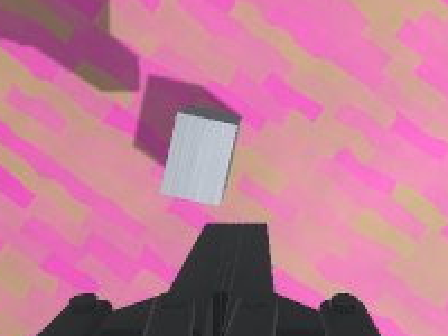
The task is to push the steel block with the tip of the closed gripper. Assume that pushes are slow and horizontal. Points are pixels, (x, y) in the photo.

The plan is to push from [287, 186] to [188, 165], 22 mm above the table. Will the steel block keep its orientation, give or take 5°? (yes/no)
no
